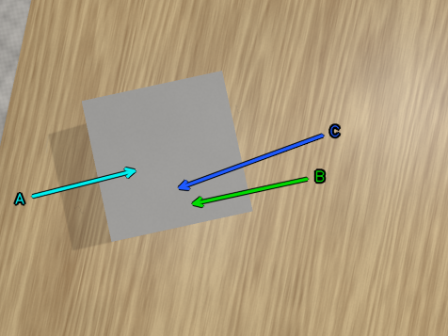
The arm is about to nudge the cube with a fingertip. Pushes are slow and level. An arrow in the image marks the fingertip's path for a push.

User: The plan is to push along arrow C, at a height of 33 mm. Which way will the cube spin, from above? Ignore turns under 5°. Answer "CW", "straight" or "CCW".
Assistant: CW
